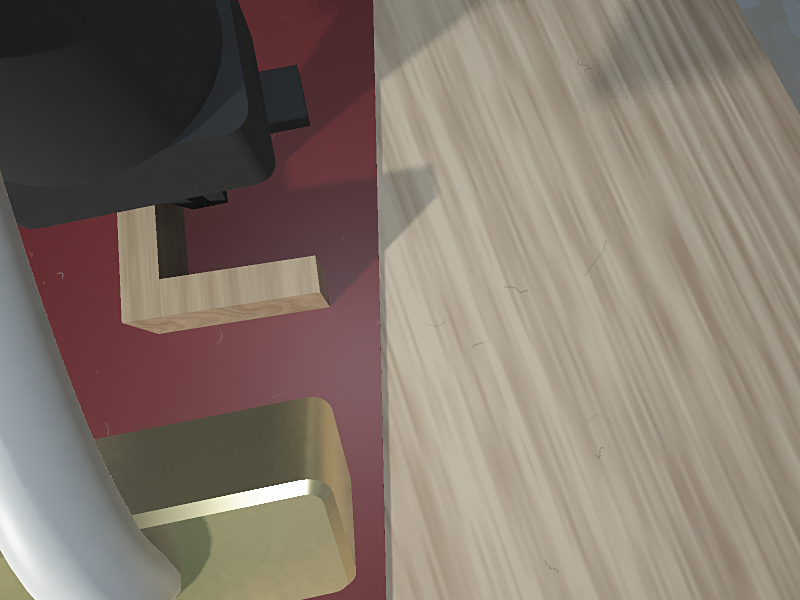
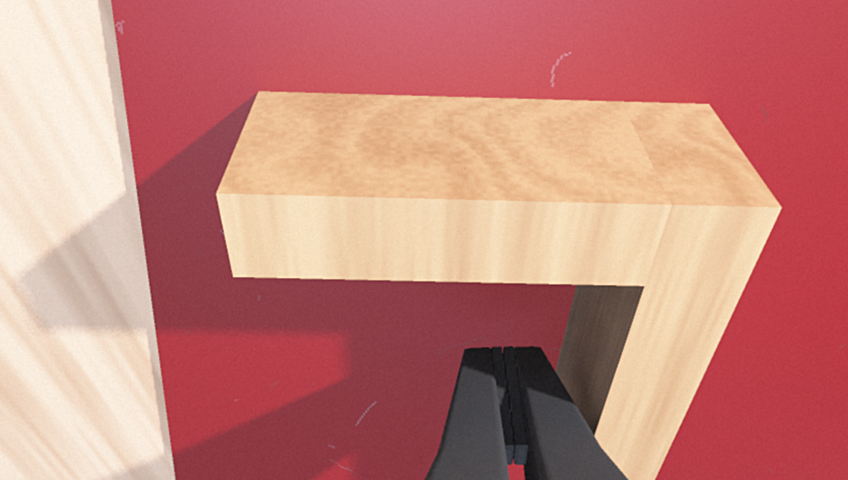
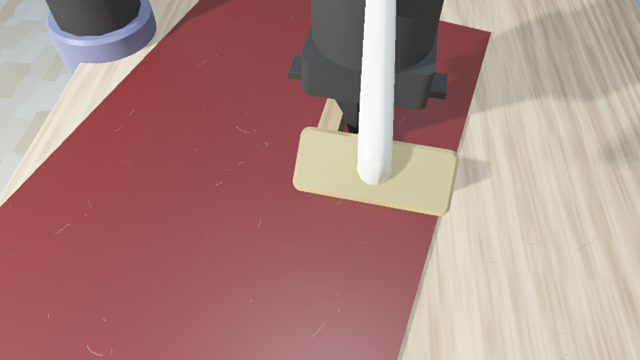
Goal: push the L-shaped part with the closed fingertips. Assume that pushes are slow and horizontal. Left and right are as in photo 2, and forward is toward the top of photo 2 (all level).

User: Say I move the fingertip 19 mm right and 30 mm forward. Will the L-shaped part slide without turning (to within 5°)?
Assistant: No

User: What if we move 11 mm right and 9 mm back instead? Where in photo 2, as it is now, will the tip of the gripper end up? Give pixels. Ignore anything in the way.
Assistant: [551, 382]

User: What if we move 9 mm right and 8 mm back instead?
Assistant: [544, 380]
